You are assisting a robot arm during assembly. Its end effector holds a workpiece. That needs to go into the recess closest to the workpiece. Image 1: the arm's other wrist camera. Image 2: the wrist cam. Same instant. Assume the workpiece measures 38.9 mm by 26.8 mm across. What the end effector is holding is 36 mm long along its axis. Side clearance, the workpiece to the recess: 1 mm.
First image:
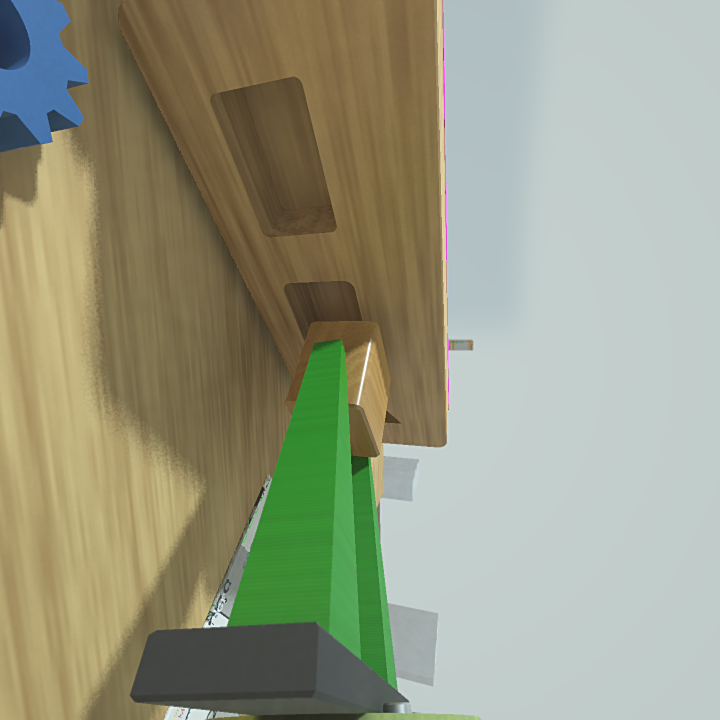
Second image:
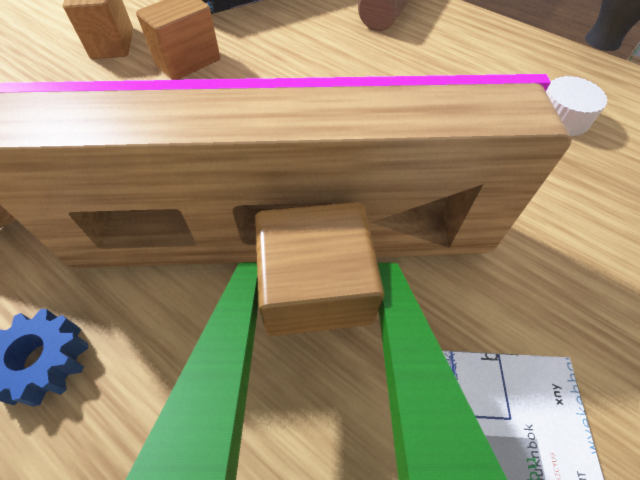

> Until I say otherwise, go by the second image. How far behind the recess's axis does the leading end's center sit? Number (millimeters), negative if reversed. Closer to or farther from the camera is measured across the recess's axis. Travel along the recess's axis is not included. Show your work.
The second image: leading end at [310, 226], recess at [287, 225]
The first image: leading end at [353, 352], recess at [328, 322]
Let g be the gap along the axis, d the offset away from the second image's camera, and s the offset to the right in the second image
s ≈ 9.1 mm
In the second image it looks 0.4 mm out along the axis: 0.82 g + 0.57 d - 0.02 s = 0.4
In the first image it looks 13.5 mm across the axis (right is positive): -0.9 d + 0.44 s = 13.5
Solving: g = 8.0 mm, d = -10.6 mm
Answer: -10.6
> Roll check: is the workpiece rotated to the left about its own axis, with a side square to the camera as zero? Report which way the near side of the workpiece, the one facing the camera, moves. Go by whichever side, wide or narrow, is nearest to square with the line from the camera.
No
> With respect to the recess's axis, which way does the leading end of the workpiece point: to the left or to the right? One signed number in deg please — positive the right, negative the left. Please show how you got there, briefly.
Leading end at [310, 226]
30 mm back along its center line: [320, 299]
If it were straight, that would be at [313, 300]
The difference has a component of 6.8 px to the right
At about 2.97 px/mm, that's 6.8 / 2.97 = 2.3 mm
Its back end leans asin(2.3 / 30) = 4° that way, so its leading end points to the left
Answer: -4
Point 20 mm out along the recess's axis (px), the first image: [316, 358]
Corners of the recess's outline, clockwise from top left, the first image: [280, 283], [352, 280], [370, 356], [310, 355]
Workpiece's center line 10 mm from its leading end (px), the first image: [348, 372]
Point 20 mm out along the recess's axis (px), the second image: [287, 268]
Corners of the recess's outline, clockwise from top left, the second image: [230, 205], [338, 202], [335, 242], [242, 245]
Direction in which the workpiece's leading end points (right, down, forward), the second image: [-0.13, -0.83, 0.54]
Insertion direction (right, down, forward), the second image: [-0.05, -0.84, 0.54]
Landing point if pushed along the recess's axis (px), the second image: [310, 209]
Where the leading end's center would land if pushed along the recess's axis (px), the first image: [357, 338]
